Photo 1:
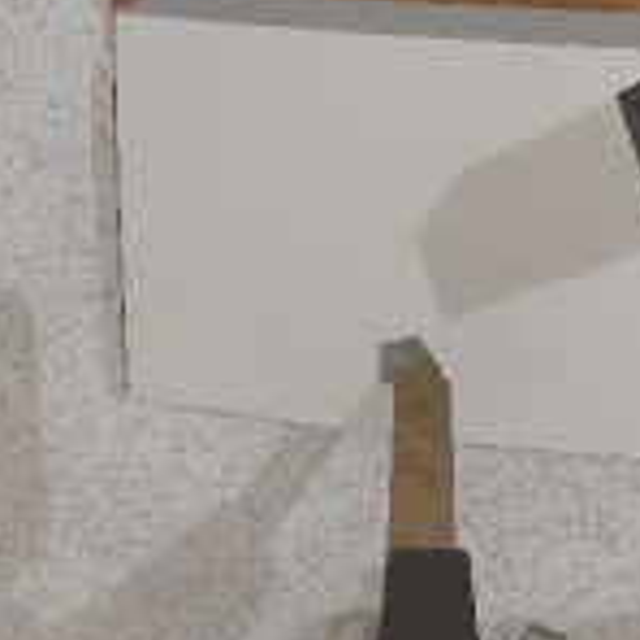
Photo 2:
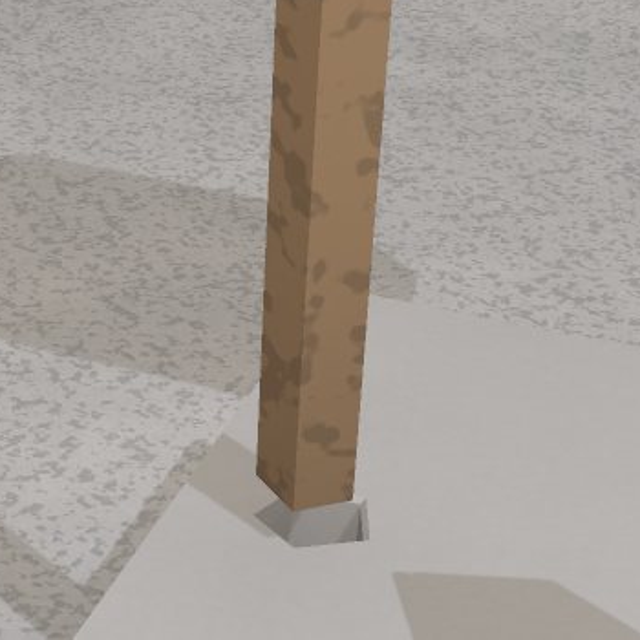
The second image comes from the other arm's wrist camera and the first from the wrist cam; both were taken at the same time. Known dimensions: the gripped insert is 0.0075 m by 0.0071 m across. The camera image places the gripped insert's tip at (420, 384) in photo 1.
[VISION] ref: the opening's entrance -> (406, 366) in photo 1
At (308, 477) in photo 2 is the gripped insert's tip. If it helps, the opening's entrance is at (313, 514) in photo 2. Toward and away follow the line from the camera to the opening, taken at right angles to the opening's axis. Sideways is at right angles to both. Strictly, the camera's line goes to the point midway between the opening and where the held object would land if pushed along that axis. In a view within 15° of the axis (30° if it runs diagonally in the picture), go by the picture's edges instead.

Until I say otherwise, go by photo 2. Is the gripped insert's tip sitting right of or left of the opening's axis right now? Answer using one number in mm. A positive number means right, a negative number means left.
-1
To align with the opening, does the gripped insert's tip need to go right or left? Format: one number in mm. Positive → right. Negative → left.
1
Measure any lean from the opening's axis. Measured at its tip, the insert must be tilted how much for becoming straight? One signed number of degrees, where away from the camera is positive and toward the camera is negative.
-13°
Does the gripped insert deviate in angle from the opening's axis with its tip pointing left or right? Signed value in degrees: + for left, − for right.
-1
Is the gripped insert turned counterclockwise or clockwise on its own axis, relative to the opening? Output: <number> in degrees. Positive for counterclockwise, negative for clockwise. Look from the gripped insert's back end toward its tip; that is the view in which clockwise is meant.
1
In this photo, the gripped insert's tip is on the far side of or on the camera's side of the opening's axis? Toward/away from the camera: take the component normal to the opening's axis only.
Camera's side
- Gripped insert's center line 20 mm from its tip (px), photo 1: (419, 454)
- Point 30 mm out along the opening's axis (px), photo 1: (346, 473)
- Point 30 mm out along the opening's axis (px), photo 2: (346, 155)
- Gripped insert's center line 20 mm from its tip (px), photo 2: (321, 264)
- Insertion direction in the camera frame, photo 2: [-0.04, 0.93, 0.37]
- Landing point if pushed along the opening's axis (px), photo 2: (303, 534)
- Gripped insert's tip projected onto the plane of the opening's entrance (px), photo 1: (428, 368)
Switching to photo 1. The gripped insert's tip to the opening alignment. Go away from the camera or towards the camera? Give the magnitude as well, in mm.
1 mm away
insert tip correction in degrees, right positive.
11
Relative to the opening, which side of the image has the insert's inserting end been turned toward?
Left
